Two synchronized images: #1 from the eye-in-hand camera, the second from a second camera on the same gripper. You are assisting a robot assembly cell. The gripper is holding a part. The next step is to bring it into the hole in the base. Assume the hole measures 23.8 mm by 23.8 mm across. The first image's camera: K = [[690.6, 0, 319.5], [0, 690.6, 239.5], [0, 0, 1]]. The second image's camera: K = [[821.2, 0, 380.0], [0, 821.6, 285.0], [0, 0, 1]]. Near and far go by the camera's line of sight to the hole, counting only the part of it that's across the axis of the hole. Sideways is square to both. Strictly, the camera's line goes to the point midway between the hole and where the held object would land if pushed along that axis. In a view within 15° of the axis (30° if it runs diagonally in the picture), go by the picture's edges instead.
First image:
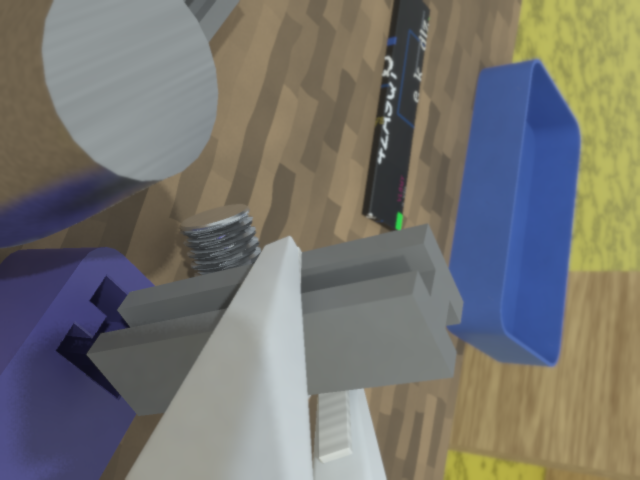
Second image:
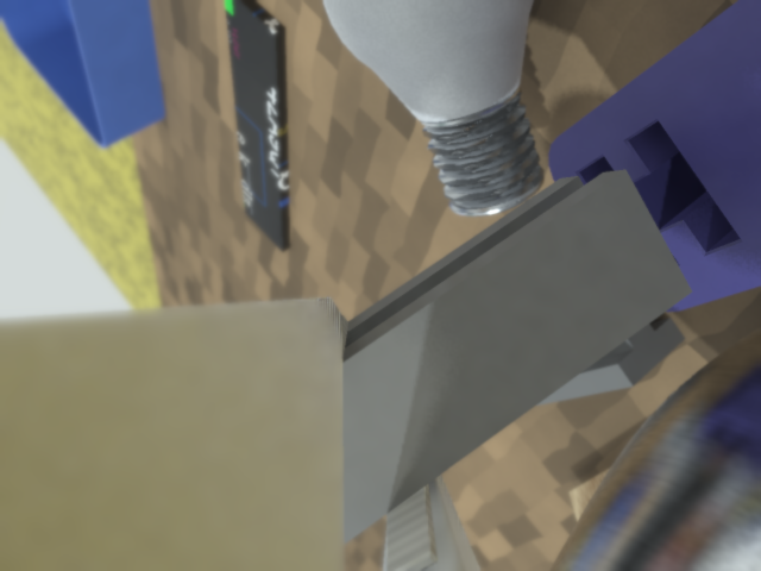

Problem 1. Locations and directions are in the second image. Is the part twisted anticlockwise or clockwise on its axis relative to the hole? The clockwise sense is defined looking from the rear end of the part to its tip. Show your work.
Across its tip, its midline runs from (590, 174) to (653, 286)
Matched to the hole, that would run from (584, 176) to (659, 286)
So it's rolled about 11° clockwise
Answer: Clockwise
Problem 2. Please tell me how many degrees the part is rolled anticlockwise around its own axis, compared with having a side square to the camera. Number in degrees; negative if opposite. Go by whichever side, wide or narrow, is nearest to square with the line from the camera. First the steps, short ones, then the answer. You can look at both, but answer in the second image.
Across its tip, its midline runs from (590, 174) to (653, 286)
Square to the camera, that would run from (582, 178) to (662, 285)
So it's rolled about 17° clockwise
Answer: -17
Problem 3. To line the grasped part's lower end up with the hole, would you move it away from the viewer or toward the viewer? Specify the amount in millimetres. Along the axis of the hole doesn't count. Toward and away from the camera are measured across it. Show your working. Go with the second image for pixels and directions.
The second image: tip at (622, 231), hole at (652, 204)
The first image: tip at (133, 352), hole at (112, 337)
Let g be the gap along the axis, d the offset away from the second image's camera, and s the offset downward in the second image
s ≈ 0.5 mm
In the second image it looks 6.5 mm out along the axis: 0.75 g + 0.67 d = 6.5
In the first image it looks 3.3 mm across the axis (down is positive): -0.93 d - 0.36 s = 3.3
Solving: g = 12.0 mm, d = -3.7 mm
Answer: 3.7 mm away
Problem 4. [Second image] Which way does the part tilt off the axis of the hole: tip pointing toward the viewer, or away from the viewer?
Toward
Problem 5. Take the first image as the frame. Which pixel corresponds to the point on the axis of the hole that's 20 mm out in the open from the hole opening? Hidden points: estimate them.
(161, 342)
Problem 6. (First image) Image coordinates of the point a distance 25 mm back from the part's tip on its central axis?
(211, 339)
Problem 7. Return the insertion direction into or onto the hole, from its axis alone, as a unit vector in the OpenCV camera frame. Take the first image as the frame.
[-0.79, 0.02, 0.61]
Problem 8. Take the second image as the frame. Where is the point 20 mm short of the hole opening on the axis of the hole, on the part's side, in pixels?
(579, 261)
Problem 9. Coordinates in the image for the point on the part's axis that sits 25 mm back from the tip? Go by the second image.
(503, 314)
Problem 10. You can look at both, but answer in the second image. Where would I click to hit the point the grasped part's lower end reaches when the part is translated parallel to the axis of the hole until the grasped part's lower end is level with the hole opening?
(665, 197)
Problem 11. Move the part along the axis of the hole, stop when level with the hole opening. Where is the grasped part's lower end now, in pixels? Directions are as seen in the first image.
(105, 349)
